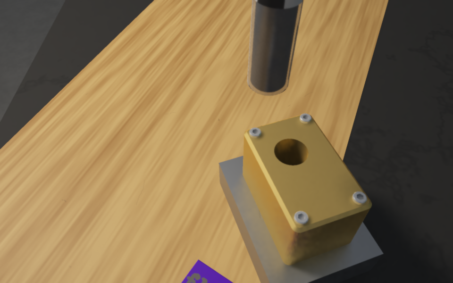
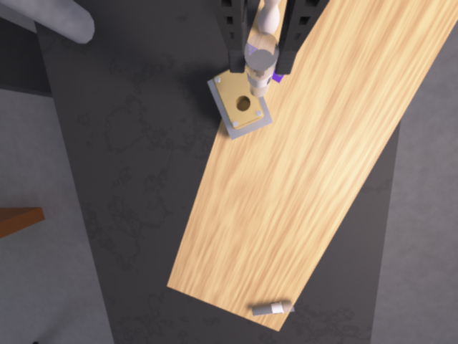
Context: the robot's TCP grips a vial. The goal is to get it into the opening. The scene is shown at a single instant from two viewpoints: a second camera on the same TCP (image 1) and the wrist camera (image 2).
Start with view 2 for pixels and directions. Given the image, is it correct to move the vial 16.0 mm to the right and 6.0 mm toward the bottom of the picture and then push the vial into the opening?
No. That move goes the wrong way. Move the vial 16.0 mm to the left and 6.0 mm toward the bottom of the picture. Then slide it straight in.
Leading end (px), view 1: (267, 83)
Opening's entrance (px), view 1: (291, 151)
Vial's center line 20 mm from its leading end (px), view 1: (272, 41)
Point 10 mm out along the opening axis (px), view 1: (293, 139)
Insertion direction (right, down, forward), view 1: [0.02, 0.64, 0.77]
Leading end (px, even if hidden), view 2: (258, 87)
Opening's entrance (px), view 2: (243, 103)
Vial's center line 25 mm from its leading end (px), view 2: (259, 79)
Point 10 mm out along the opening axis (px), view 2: (242, 102)
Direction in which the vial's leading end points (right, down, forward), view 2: [0.14, -0.22, 0.97]
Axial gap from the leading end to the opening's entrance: 52.3 mm
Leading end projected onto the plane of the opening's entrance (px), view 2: (256, 97)
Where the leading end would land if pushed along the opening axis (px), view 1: (260, 159)

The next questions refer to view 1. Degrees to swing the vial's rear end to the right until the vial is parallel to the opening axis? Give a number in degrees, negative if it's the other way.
-1
